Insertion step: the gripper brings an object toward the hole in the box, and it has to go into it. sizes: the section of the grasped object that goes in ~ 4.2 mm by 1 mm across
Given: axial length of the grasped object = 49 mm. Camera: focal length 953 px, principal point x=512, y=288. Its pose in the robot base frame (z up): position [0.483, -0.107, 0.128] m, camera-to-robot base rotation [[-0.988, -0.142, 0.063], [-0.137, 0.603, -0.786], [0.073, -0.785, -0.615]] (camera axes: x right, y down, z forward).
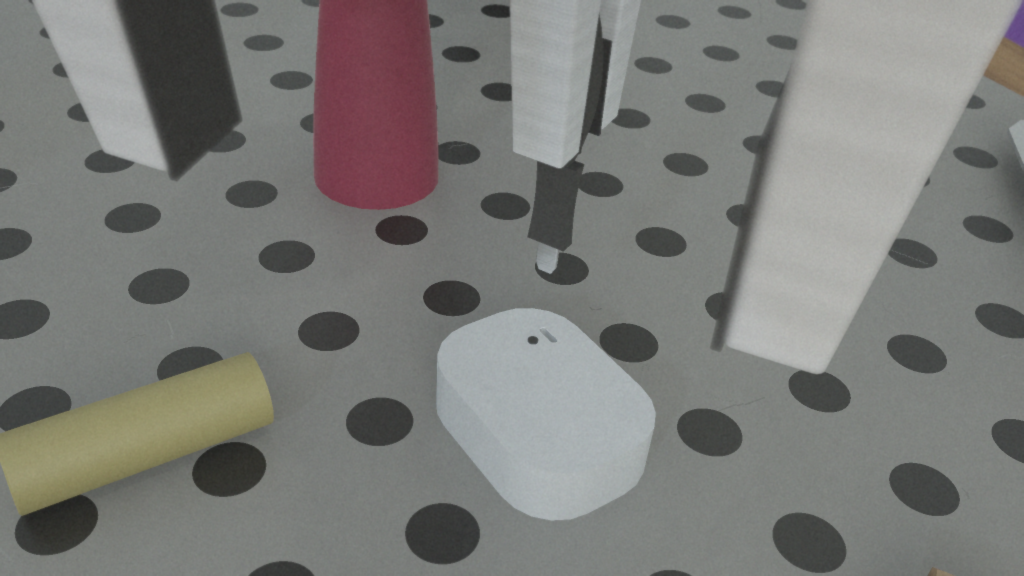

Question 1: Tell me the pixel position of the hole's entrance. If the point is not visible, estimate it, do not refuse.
x=548, y=334

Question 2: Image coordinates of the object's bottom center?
x=545, y=270

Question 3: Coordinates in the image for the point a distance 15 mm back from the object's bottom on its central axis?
x=555, y=199

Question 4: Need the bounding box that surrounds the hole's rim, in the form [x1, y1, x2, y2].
[539, 327, 557, 342]

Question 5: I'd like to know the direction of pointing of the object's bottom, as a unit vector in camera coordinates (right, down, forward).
[-0.10, 0.80, 0.59]

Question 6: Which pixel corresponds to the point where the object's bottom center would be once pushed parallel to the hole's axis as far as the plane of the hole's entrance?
x=538, y=324

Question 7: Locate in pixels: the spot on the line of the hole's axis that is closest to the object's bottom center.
x=555, y=280

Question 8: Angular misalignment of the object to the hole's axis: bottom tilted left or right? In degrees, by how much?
left, 1°

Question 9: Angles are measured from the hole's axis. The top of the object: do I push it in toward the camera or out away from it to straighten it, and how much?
In toward the camera, 2 degrees

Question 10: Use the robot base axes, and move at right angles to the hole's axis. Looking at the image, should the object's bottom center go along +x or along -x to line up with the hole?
-x

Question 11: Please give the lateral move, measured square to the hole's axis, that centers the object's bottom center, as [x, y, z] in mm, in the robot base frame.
[-2.1, 2.7, 0.0]

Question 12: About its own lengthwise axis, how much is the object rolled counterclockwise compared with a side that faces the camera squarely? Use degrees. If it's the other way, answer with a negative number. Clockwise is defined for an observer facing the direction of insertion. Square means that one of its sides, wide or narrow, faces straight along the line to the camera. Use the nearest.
-24

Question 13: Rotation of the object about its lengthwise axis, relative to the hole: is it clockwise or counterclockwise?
counterclockwise

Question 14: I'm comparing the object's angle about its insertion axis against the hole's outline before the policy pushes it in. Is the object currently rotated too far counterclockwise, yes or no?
Yes.

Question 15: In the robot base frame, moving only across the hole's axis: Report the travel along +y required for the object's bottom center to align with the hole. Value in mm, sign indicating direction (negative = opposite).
+3

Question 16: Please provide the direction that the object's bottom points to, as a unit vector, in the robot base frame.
[0.02, 0.04, -1.00]

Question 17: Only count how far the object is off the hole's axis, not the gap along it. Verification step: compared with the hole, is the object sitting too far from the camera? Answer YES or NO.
YES

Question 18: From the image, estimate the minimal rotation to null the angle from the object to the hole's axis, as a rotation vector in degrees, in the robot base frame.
[-2, 1, 0]
